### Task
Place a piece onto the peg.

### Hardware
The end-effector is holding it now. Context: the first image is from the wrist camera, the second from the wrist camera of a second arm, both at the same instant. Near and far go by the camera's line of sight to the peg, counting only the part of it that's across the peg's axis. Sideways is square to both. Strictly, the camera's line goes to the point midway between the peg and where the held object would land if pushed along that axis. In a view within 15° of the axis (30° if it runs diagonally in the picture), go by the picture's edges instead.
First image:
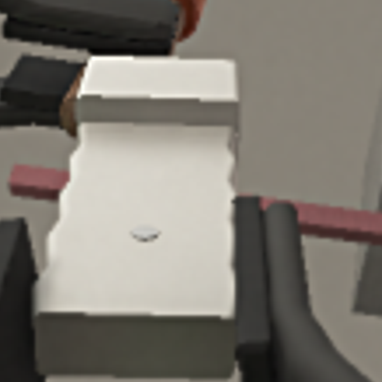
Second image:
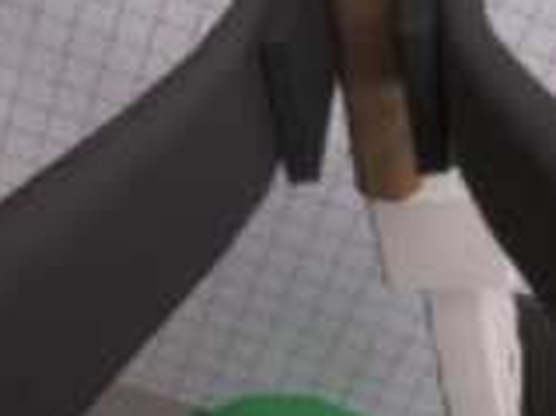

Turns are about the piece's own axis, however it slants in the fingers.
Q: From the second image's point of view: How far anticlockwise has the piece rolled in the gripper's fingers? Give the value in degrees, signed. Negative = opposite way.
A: 8
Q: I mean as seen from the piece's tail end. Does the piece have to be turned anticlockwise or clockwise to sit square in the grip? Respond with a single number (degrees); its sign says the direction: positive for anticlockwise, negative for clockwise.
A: 8
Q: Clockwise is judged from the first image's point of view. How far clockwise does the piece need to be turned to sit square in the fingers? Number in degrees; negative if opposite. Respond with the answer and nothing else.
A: -8
